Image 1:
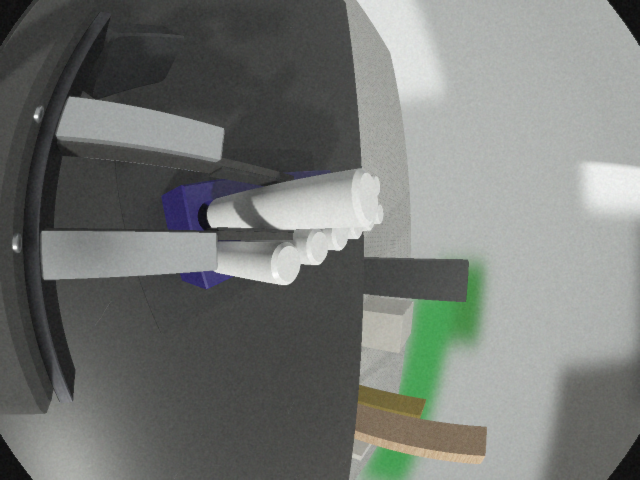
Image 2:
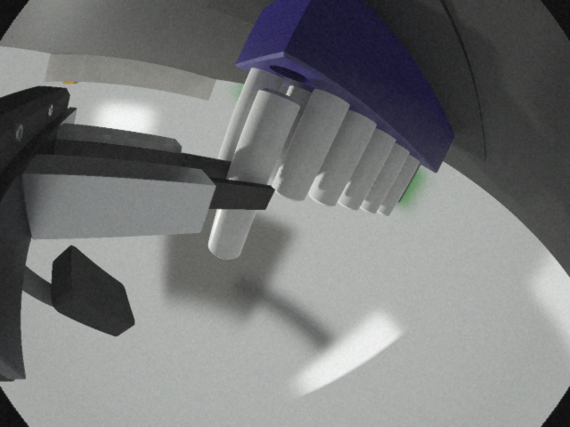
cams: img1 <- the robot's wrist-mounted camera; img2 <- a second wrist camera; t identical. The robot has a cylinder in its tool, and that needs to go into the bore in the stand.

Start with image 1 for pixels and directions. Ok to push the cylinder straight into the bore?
Yes. It's lined up and straight, so slide it straight in.
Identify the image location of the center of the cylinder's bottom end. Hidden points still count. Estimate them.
(220, 215)
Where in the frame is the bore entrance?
(211, 216)
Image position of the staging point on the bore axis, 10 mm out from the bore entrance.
(219, 215)
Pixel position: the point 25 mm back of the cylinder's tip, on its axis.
(242, 211)
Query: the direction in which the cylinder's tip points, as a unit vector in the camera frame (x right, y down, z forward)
[-0.83, 0.00, 0.56]
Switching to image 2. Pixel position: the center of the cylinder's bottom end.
(281, 94)
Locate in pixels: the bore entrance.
(290, 74)
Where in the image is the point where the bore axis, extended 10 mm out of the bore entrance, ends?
(282, 91)
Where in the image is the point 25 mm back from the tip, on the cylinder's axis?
(262, 138)
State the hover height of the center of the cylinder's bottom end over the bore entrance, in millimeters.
12
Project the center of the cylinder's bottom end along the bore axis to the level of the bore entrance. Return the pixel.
(290, 74)
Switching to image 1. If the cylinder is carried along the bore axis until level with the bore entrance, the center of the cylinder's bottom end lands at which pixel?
(211, 216)
